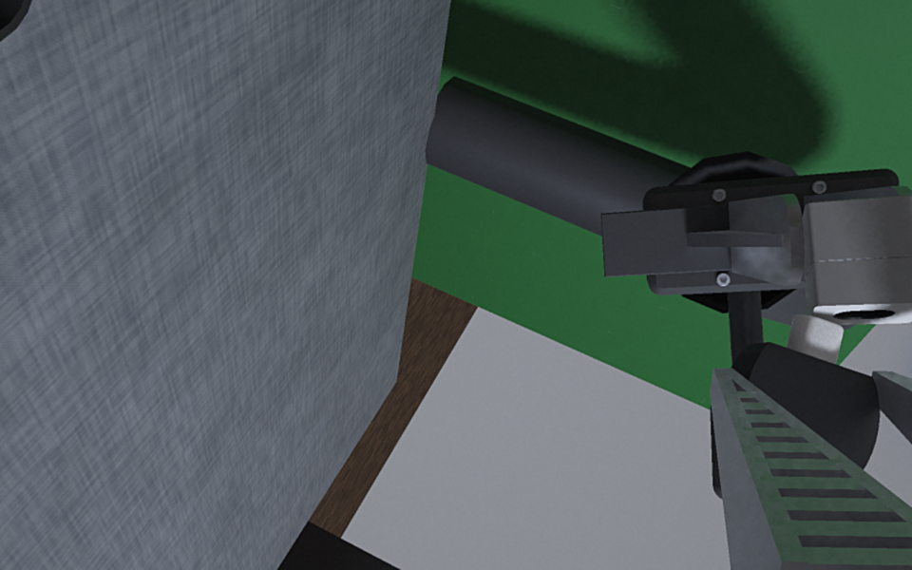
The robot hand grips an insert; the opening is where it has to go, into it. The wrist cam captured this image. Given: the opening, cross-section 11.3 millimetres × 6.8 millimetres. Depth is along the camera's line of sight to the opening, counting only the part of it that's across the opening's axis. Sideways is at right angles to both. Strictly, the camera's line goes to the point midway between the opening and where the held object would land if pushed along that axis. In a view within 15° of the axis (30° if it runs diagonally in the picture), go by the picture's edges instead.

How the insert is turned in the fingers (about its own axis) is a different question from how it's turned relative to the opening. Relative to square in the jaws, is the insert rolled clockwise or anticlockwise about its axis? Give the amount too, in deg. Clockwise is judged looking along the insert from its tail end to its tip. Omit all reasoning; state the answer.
clockwise, 6.0 degrees

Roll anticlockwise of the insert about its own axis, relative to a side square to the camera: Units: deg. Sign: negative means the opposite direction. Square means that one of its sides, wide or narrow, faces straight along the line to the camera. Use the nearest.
-29.7

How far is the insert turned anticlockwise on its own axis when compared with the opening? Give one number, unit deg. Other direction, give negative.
-26.8

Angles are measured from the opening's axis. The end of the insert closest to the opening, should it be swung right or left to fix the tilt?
It should be swung left.

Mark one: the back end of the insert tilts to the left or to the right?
left

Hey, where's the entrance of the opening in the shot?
[863, 314]

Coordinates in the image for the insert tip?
[818, 322]

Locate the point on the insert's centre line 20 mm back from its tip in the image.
[798, 410]

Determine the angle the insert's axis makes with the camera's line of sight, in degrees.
75.9 degrees

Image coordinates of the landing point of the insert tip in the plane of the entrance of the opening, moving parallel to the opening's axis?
[818, 315]

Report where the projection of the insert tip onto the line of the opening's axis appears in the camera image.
[864, 321]

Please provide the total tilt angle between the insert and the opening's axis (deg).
16.1 degrees
